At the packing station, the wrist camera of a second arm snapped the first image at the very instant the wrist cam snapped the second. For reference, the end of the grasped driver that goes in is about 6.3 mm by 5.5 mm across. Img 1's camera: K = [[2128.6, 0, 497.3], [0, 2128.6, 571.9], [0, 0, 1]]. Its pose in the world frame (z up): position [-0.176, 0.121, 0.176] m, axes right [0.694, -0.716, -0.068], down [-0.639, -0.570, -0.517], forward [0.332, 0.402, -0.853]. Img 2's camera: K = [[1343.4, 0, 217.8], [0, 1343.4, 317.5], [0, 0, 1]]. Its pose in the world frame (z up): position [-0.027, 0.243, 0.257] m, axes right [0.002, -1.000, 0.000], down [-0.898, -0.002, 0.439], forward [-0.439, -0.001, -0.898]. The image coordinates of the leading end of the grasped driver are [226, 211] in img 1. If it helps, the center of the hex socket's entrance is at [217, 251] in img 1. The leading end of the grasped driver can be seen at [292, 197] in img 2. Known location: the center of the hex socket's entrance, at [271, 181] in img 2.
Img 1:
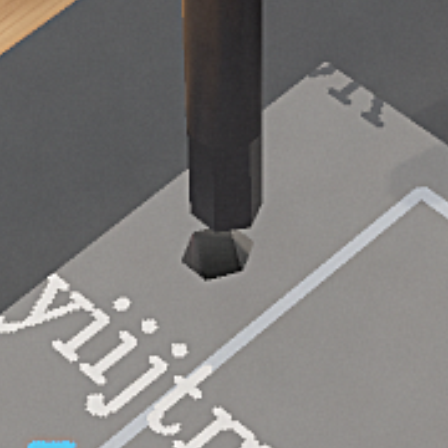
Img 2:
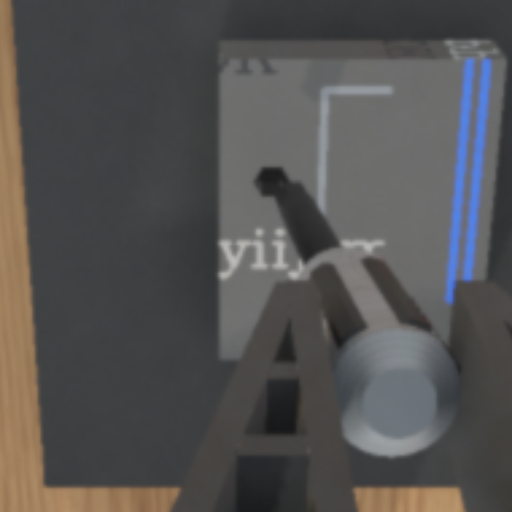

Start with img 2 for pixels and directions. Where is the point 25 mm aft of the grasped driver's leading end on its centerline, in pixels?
[307, 227]
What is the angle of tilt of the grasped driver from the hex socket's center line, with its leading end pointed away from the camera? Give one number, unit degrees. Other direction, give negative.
+10
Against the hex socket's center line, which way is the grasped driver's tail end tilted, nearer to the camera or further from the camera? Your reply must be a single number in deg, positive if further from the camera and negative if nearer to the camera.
-10
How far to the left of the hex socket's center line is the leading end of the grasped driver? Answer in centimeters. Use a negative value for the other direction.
-0.32
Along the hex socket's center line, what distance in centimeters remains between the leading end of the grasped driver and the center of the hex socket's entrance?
0.79 cm
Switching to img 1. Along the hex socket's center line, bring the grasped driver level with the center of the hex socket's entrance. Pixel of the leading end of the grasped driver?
[242, 269]
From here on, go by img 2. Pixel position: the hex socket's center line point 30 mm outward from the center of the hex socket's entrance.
[278, 247]
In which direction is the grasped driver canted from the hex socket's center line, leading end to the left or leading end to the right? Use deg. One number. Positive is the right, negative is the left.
-4
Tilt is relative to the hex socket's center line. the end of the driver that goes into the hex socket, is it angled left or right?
left
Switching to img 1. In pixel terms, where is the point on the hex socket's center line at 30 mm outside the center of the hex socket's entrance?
[148, 3]
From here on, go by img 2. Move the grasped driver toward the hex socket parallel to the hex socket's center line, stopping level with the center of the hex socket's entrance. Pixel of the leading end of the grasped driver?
[289, 181]
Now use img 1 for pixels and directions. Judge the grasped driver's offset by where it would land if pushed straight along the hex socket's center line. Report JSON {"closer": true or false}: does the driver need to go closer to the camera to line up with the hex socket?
{"closer": false}
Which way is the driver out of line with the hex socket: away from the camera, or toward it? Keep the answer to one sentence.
It is out of line toward the camera.
